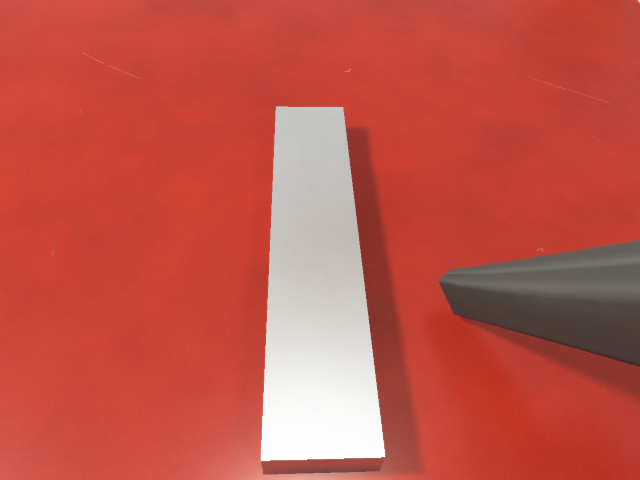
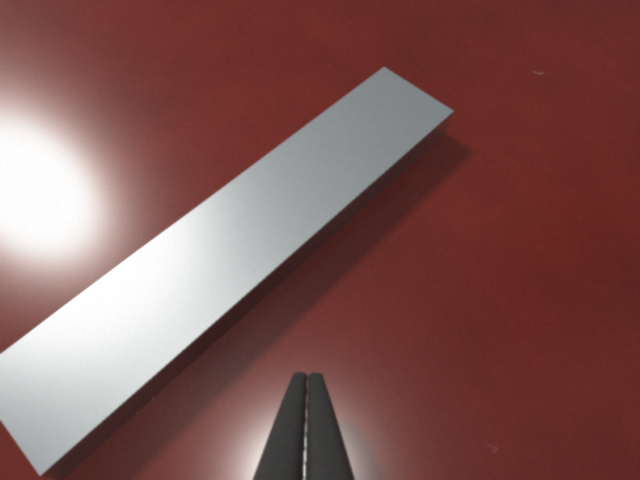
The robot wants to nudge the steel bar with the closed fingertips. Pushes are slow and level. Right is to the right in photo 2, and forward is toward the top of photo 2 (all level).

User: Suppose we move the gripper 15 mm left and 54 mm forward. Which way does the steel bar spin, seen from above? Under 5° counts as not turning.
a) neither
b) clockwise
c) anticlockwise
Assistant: a
